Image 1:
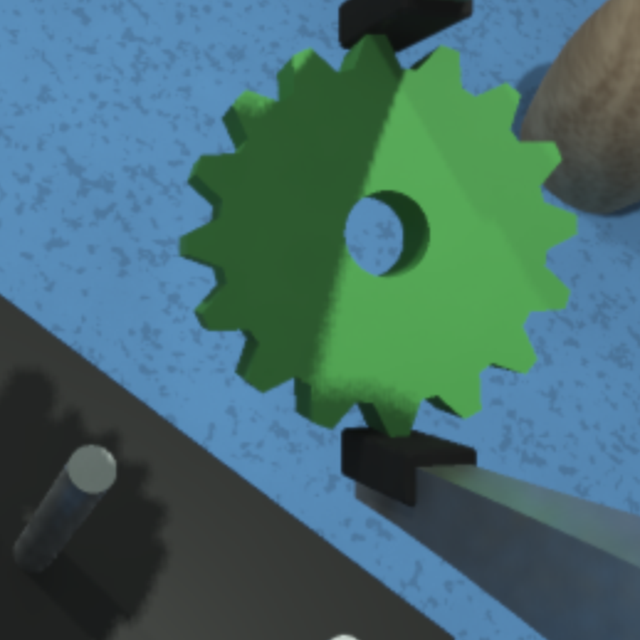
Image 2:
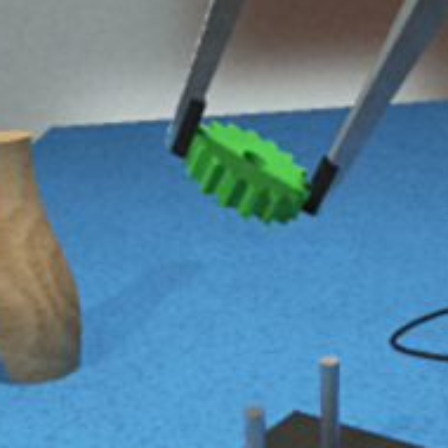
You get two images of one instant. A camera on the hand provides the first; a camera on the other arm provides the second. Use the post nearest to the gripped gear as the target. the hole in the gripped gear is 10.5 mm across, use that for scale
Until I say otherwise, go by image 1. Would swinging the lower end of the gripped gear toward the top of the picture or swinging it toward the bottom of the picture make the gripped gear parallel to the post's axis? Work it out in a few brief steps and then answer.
Lower end at (364, 237)
10 mm back along its center line: (383, 234)
If it were straight, that would be at (399, 197)
The difference has a component of 33.9 px toward the bottom of the picture
At about 6.83 px/mm, that's 33.9 / 6.83 = 5.0 mm
Its tail end leans asin(5.0 / 10) = 30° that way, so its lower end points toward the top of the picture
So: down
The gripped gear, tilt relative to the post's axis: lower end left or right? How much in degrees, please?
9° right
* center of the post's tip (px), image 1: (92, 468)
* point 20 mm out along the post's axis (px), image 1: (120, 429)
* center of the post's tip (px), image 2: (254, 410)
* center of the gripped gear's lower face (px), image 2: (241, 186)
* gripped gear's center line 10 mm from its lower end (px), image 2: (253, 163)
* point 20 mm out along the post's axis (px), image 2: (251, 367)
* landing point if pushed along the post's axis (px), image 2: (253, 395)
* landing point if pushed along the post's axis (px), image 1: (165, 470)
